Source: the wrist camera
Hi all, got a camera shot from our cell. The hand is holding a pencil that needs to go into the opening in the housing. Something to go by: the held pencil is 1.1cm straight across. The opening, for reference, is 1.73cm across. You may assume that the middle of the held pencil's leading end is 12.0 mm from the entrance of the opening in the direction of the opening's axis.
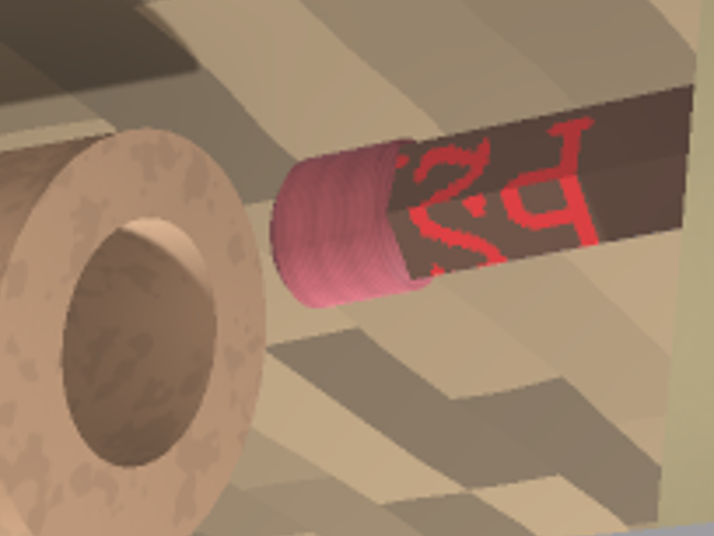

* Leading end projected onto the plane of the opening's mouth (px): [164, 255]
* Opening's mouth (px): [144, 338]
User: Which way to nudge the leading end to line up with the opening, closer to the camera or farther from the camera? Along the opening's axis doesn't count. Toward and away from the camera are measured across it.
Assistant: Closer
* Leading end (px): [304, 234]
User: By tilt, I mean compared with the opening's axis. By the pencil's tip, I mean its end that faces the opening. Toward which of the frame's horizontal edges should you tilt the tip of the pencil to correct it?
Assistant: Toward the top edge
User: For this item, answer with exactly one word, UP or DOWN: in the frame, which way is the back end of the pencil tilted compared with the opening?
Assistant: UP
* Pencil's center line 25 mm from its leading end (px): [609, 172]
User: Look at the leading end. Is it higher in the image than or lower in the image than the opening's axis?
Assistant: Higher
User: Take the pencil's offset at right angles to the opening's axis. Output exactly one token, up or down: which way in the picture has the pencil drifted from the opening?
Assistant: up
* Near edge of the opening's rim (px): [61, 354]
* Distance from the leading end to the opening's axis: 6.2 mm
